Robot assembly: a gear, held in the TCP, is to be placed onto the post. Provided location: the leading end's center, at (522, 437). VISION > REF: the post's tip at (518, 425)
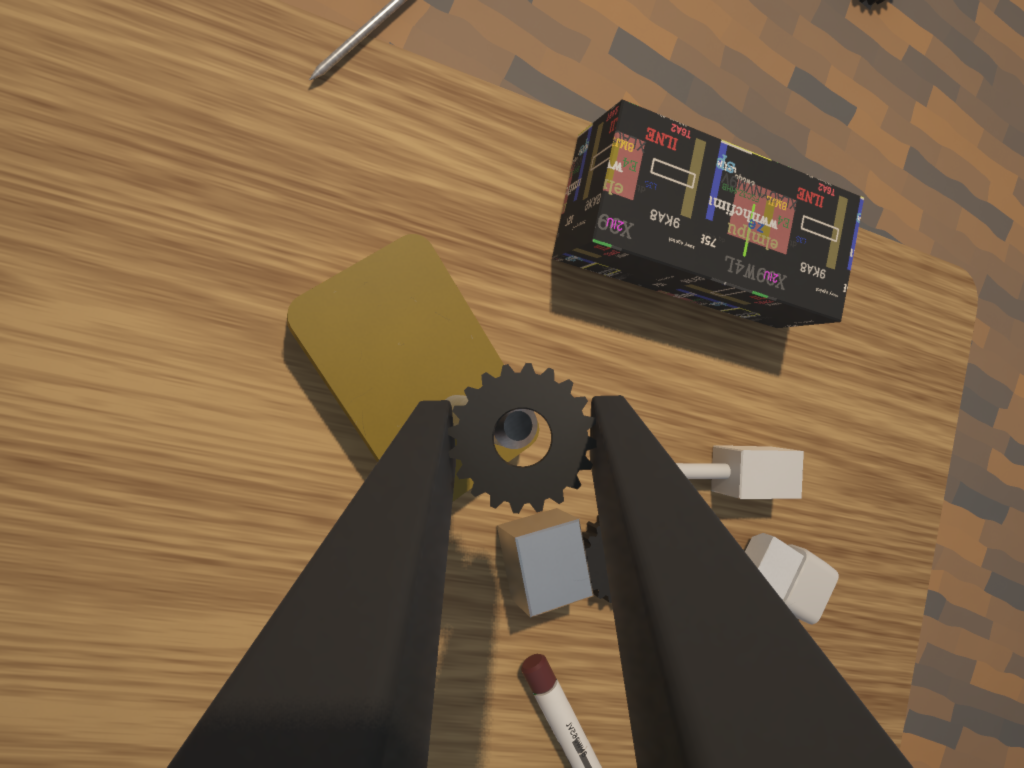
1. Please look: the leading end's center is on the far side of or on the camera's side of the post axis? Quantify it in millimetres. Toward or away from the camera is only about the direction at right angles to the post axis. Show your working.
Leading end at (522, 437), post at (518, 425)
Gap along the axis ≈ 5.4 mm
Pushed straight on, it lands at (514, 435)
Its miss has a component of 2.0 px towards the camera
Scale that way ≈ 4.3 px/mm
Offset = 2.0 / 4.3 = 0.5 mm
So: 0.5 mm to the camera's side
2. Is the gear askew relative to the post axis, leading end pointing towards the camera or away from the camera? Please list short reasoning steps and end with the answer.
Leading end at (522, 437)
10 mm back along its center line: (522, 437)
If it were straight, that would be at (539, 441)
The difference has a component of 16.6 px towards the camera
At about 4.74 px/mm, that's 16.6 / 4.74 = 3.5 mm
Its rear end leans asin(3.5 / 10) = 20° that way, so its leading end points away from the camera
So: Away
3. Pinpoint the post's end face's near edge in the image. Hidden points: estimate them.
(504, 422)
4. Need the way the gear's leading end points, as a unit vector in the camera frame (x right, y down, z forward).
[0.02, 0.08, 1.00]
